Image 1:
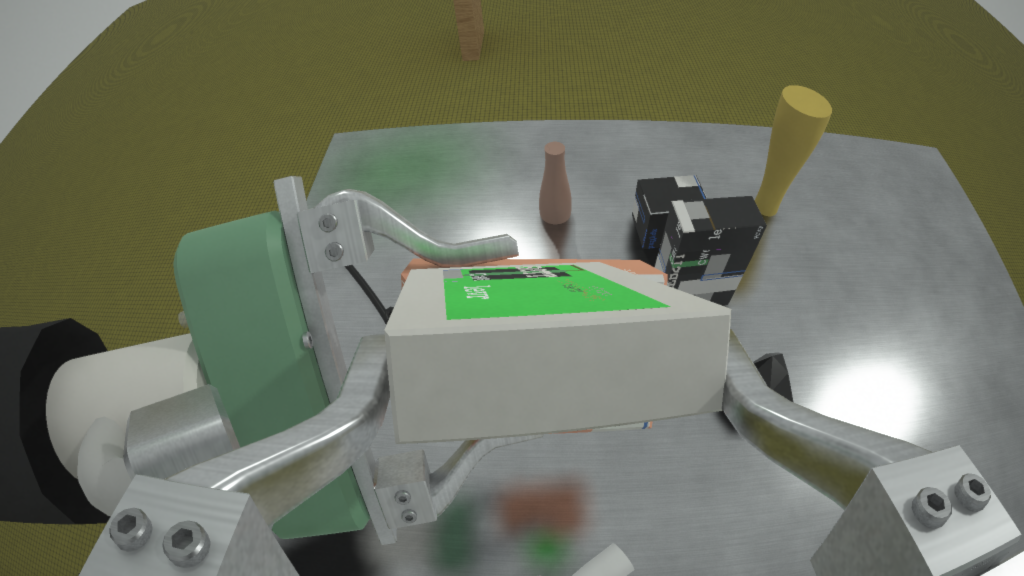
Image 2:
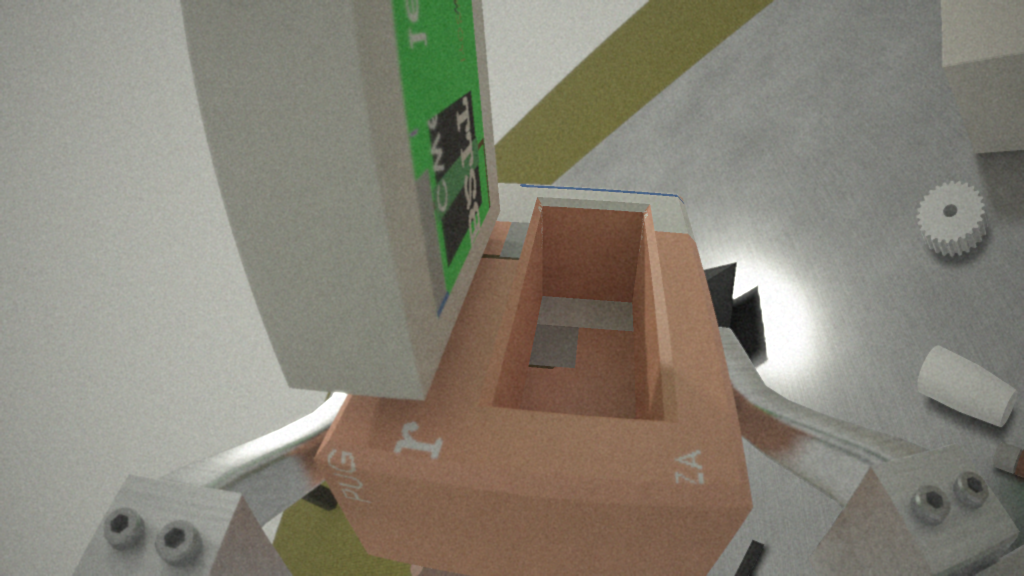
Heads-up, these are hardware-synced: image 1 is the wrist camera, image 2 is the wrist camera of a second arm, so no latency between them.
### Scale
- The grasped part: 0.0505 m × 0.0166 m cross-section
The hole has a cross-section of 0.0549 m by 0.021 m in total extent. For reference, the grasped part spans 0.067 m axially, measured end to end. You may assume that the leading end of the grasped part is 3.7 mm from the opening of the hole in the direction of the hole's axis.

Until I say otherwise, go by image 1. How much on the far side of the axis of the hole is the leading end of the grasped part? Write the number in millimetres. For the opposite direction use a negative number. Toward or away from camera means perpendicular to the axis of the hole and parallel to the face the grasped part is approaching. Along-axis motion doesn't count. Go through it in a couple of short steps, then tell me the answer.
Image 1: leading end at (507, 296), hole at (539, 376)
Image 2: leading end at (418, 282), hole at (589, 277)
Let g be the gap along the axis, d the offset away from image 1's camera, and s the offset to the right in image 1
s ≈ -2.1 mm
In image 1 it looks -22.8 mm out along the axis: 0.4 g + 0.92 d + 0.02 s = -22.8
In image 2 it looks -2.4 mm out along the axis: 0.83 g + 0.16 d + 0.53 s = -2.4
Solving: g = 3.5 mm, d = -26.3 mm
Final answer: -26.3

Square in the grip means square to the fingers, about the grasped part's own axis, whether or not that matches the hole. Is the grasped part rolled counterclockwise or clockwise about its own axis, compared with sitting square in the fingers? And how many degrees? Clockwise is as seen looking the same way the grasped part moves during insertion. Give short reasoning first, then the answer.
Across its leading end, its midline runs from (415, 300) to (595, 291)
Square in the fingers, that would run from (415, 299) to (595, 292)
So it's rolled about 0°
Final answer: 0°

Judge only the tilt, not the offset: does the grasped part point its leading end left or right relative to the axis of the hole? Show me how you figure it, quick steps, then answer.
Leading end at (507, 296)
50 mm back along its center line: (547, 346)
If it were straight, that would be at (525, 362)
The difference has a component of 26.0 px right
At about 5.85 px/mm, that's 26.0 / 5.85 = 4.4 mm
Its rear end leans asin(4.4 / 50) = 5° that way, so its leading end points left
Final answer: left

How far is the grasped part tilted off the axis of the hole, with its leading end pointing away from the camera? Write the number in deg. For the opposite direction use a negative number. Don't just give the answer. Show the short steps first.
Leading end at (507, 296)
50 mm back along its center line: (547, 346)
If it were straight, that would be at (525, 362)
The difference has a component of 8.7 px towards the camera
At about 5.44 px/mm, that's 8.7 / 5.44 = 1.6 mm
Its rear end leans asin(1.6 / 50) = 2° that way, so its leading end points away from the camera
Final answer: +2

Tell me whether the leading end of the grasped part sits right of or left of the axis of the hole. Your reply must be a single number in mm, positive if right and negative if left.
-2.1

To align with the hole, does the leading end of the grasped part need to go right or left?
right

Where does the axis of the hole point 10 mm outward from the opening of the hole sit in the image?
(544, 390)

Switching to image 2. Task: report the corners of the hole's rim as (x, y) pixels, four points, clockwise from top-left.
(542, 200), (644, 206), (666, 413), (490, 399)

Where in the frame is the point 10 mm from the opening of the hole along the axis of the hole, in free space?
(592, 221)

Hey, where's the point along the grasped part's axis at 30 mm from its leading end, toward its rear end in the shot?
(385, 76)

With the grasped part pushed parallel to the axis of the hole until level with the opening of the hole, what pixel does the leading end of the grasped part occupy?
(422, 301)

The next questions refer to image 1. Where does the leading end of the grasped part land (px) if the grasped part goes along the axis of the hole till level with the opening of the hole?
(506, 292)
